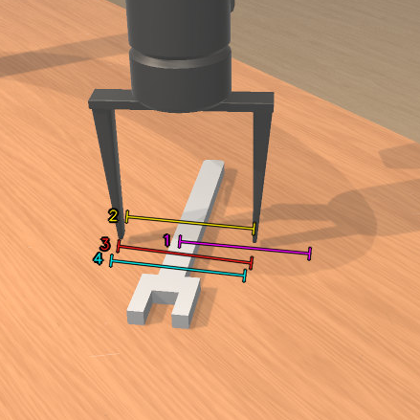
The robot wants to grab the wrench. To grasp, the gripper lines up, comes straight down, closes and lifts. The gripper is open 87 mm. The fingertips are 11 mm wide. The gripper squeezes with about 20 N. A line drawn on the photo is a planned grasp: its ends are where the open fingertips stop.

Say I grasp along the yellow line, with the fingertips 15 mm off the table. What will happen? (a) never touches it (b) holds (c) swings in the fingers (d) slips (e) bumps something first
a
